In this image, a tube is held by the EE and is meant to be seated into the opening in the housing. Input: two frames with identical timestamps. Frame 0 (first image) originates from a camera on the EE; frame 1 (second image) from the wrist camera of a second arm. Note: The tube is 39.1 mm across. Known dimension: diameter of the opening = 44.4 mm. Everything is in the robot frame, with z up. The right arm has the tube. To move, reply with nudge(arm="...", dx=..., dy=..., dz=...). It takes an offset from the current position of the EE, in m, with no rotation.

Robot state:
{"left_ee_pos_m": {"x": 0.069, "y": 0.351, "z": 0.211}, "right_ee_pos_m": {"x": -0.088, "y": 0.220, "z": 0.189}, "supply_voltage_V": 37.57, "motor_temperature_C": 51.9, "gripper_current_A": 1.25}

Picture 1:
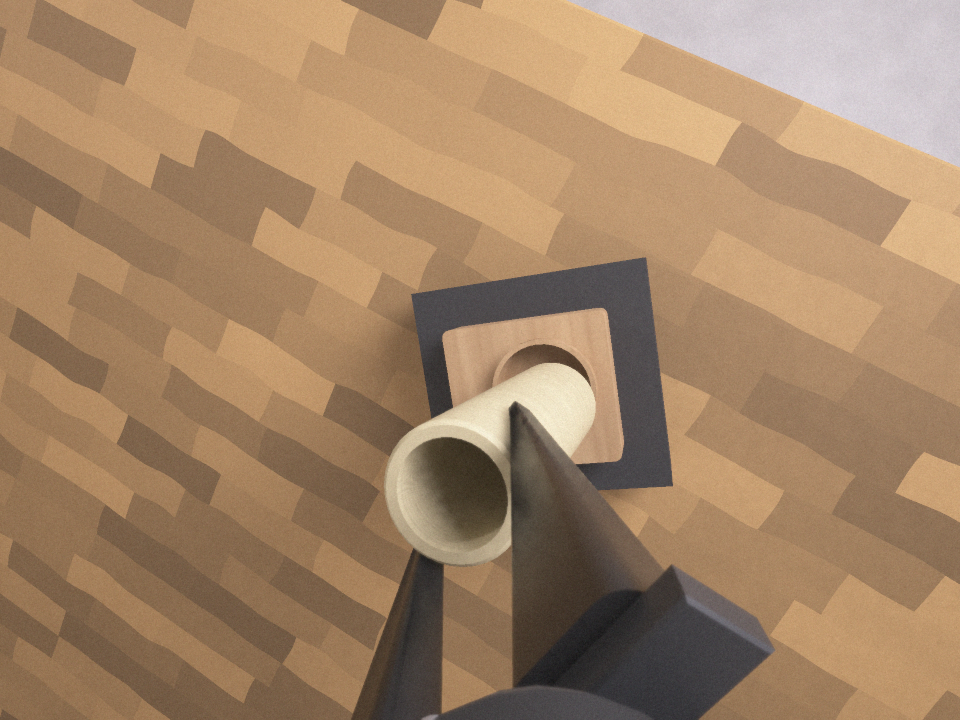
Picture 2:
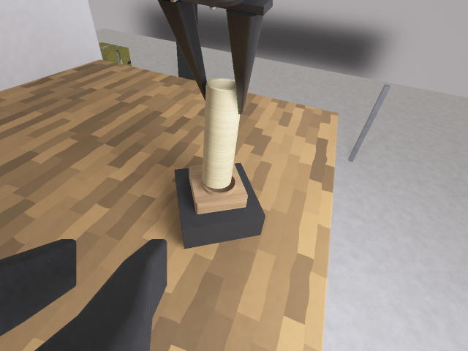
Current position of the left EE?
{"x": 0.069, "y": 0.351, "z": 0.211}
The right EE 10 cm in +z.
nudge(arm="right", dx=0.000, dy=0.000, dz=0.100)
